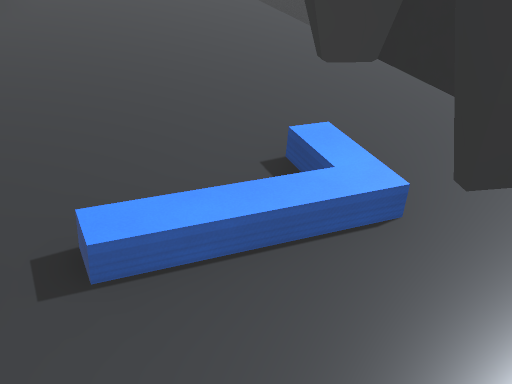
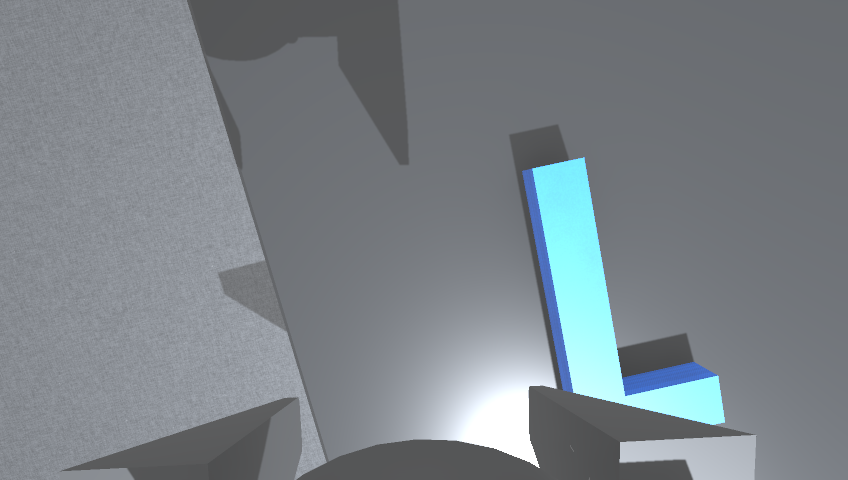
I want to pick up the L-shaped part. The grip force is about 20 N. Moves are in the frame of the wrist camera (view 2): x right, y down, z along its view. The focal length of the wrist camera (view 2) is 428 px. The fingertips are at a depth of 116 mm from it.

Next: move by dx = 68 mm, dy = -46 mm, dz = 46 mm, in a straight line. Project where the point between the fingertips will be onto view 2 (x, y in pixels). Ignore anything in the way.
[597, 245]

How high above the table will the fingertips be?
33 mm

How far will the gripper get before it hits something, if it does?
All the way
